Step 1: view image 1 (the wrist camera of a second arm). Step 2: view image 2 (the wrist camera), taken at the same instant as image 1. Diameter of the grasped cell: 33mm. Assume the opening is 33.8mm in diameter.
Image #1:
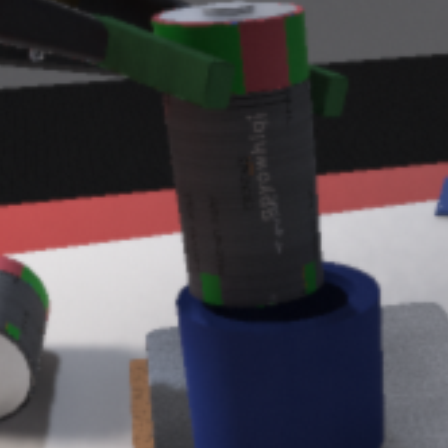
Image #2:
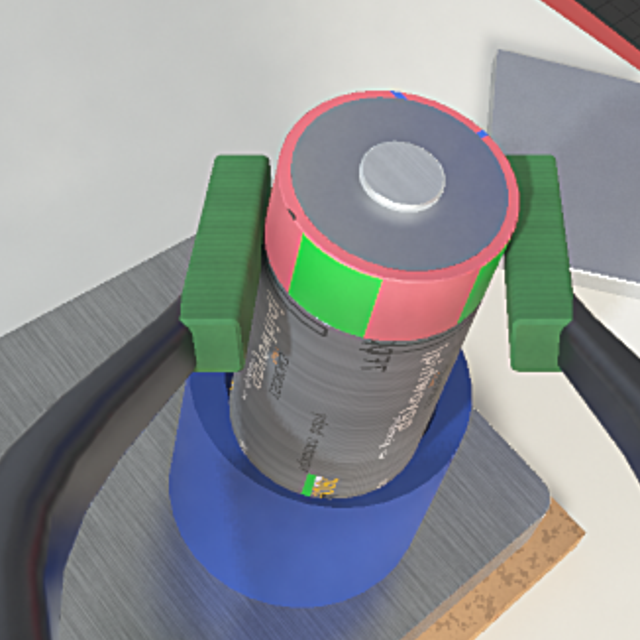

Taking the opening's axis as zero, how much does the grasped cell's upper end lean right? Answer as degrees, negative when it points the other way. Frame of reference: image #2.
0
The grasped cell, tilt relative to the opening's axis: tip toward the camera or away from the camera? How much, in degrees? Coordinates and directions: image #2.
away, 2°
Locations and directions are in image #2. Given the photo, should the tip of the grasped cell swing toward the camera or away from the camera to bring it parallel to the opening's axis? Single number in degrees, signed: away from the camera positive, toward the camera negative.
-2
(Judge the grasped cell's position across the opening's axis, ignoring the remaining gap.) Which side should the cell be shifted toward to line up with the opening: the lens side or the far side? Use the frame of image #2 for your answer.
the far side
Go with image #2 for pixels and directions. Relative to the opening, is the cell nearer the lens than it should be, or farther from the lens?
Nearer
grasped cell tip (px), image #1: (256, 284)
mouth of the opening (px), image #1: (278, 293)
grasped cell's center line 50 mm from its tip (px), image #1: (234, 66)
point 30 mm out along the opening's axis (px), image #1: (268, 167)
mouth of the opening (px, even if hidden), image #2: (333, 373)
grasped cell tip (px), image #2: (327, 407)
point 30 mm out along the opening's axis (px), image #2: (368, 270)
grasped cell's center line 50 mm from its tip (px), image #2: (385, 228)
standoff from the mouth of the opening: 0.7 mm
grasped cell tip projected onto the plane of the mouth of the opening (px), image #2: (326, 409)
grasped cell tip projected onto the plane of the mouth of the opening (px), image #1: (257, 287)
